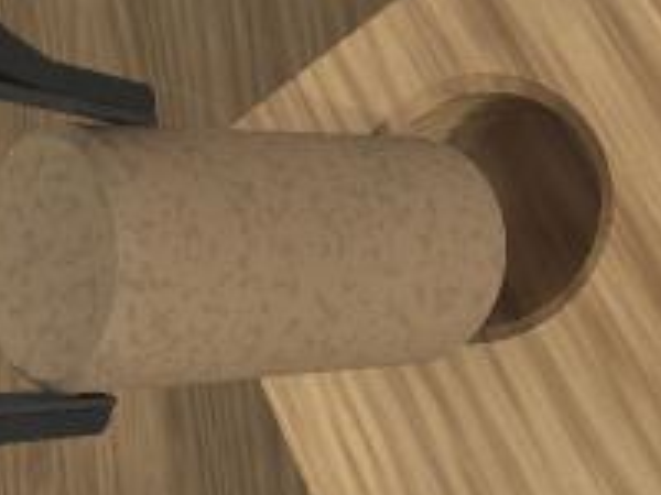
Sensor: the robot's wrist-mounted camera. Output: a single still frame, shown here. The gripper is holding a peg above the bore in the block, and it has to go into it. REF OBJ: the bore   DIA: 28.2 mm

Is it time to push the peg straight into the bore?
Not yet. Swing the peg's rear end 3 degrees up in the image and 10 degrees toward the camera, pivoting on its tip. Shift the peg 5 mm up in the image and 5 mm toward the camera. Then guide it straight in.
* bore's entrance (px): (466, 209)
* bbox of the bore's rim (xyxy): [358, 90, 592, 327]
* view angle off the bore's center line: 27 degrees
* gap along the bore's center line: 2 mm
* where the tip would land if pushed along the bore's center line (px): (420, 251)
